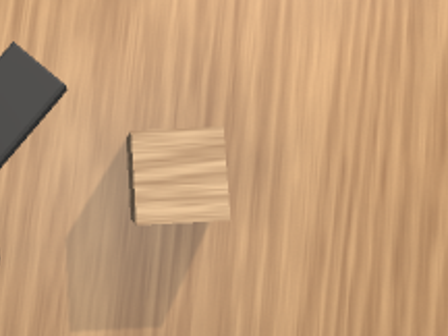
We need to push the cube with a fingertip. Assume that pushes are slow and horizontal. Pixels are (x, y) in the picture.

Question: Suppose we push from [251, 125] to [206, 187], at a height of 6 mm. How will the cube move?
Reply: It slides, and turns clockwise by about 10° (seen from above).
